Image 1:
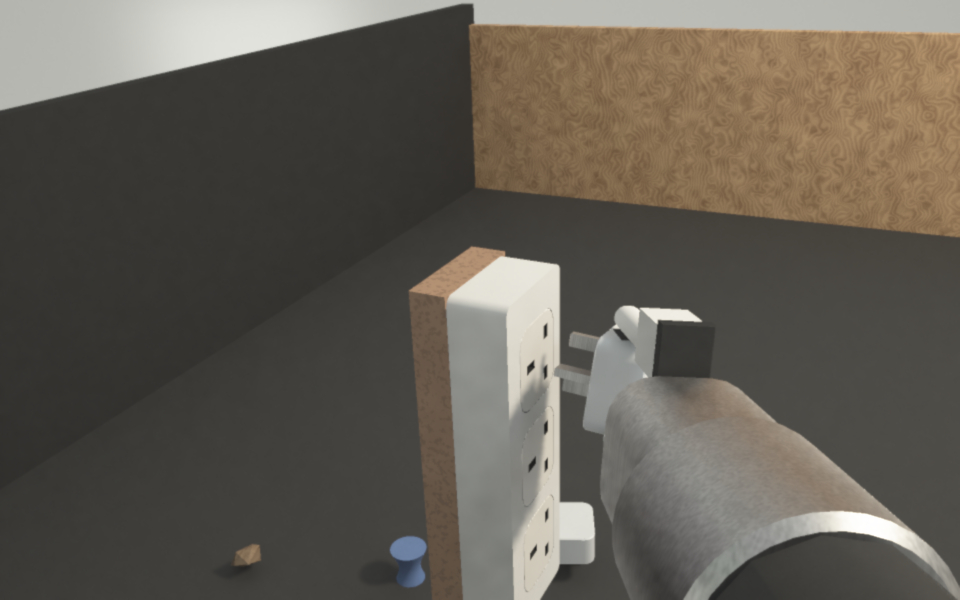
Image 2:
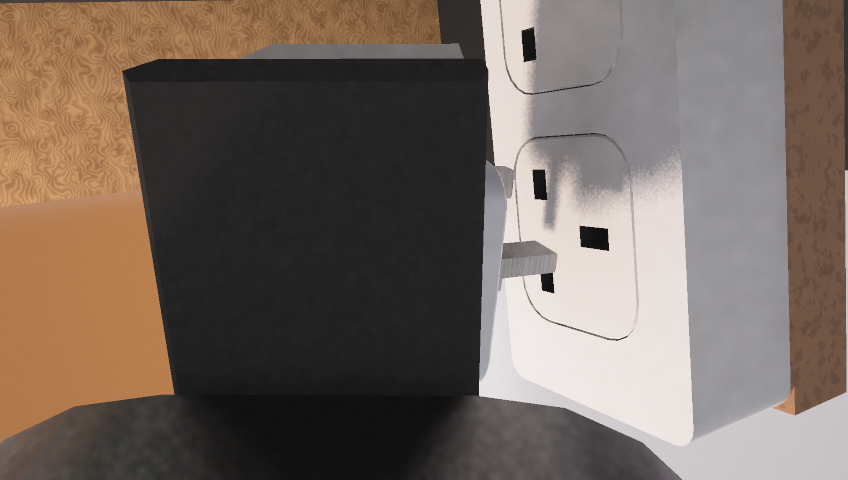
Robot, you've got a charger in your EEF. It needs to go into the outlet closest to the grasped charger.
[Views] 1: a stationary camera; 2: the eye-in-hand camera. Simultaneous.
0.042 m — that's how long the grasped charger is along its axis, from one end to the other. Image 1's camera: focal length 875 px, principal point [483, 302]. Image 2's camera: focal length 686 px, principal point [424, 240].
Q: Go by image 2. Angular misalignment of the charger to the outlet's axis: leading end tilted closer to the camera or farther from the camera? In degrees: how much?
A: 3° closer
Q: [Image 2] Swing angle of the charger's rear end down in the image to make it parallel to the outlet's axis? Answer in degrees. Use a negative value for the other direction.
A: 6
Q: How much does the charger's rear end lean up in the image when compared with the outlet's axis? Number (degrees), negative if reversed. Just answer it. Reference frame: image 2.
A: 6
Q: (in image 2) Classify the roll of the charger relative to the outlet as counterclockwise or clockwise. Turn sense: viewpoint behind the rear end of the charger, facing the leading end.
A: clockwise
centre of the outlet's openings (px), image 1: [537, 360]
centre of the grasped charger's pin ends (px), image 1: [561, 365]
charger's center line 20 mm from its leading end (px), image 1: [603, 375]
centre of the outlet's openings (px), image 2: [570, 235]
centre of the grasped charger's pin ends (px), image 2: [527, 243]
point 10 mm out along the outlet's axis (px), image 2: [534, 242]
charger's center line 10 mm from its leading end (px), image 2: [485, 247]
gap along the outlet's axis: 12.0 mm
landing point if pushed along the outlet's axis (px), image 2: [570, 234]
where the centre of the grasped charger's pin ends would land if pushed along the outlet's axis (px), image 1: [537, 360]
